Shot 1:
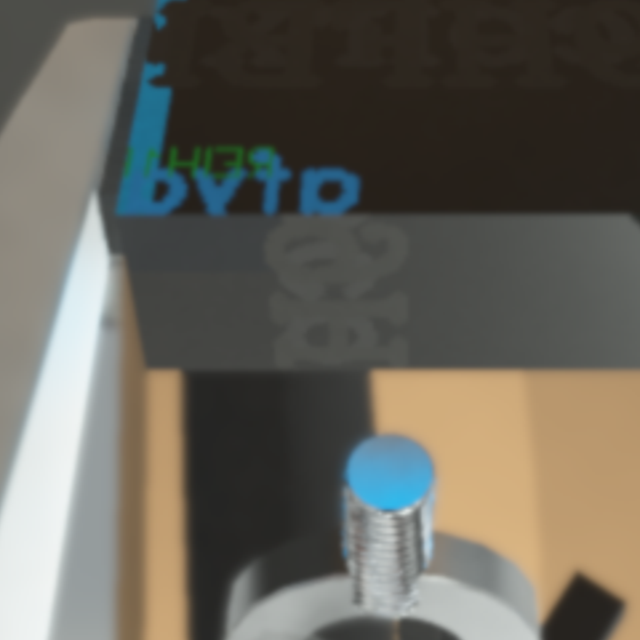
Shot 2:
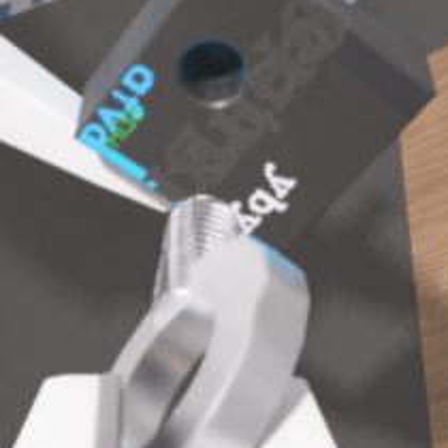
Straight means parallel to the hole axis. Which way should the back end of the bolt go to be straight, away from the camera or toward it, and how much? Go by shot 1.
Away from the camera, 2 degrees.
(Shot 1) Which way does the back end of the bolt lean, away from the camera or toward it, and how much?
Toward the camera, 2 degrees.
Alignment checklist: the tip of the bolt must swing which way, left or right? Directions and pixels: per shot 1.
left
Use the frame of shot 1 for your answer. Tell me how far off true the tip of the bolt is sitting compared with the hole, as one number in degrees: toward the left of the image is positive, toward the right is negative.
-2°
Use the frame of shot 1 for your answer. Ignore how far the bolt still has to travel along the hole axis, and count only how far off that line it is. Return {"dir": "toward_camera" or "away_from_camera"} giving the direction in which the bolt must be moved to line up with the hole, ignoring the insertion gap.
{"dir": "toward_camera"}
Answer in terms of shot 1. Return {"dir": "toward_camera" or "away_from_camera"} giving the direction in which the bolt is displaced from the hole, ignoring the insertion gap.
{"dir": "away_from_camera"}
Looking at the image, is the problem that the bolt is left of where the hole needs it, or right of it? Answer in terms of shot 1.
It's left of it.
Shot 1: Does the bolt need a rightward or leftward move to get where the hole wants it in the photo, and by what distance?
Rightward, 3.1 mm
